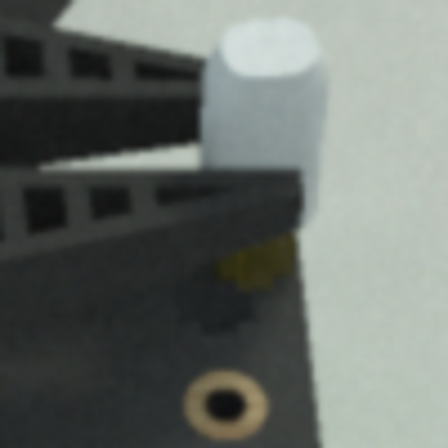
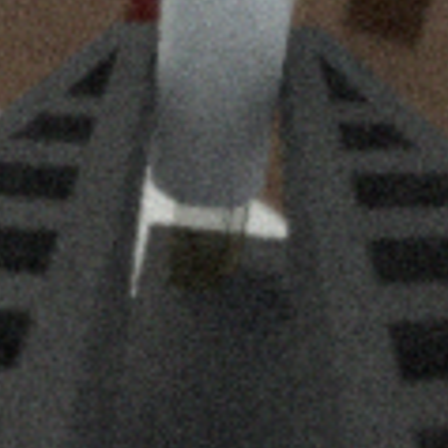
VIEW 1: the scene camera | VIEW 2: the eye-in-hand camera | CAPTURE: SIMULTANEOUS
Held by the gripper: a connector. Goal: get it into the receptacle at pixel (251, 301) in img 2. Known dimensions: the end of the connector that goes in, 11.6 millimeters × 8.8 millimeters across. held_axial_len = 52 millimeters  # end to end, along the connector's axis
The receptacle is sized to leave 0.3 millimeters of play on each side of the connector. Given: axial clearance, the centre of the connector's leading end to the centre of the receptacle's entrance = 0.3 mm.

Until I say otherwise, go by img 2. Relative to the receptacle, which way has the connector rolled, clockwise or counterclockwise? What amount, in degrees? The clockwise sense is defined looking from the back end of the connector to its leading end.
counterclockwise, 3°

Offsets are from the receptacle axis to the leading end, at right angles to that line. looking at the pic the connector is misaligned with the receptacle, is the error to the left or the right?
to the left

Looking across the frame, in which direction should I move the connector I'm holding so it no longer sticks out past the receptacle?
To the right.

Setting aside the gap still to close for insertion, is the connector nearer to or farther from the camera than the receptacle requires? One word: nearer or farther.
farther

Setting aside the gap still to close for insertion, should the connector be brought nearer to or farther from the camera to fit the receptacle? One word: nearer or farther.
nearer

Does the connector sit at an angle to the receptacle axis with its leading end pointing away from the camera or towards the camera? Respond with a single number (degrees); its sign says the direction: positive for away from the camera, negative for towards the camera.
1
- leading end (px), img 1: (252, 260)
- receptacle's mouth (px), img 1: (215, 303)
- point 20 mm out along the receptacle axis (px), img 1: (224, 225)
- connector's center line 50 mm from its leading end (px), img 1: (268, 57)
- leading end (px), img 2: (194, 261)
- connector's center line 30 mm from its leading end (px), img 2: (219, 54)
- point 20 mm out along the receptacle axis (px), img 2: (274, 166)
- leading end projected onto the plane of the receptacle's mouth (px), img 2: (194, 262)
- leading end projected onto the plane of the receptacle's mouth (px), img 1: (251, 261)
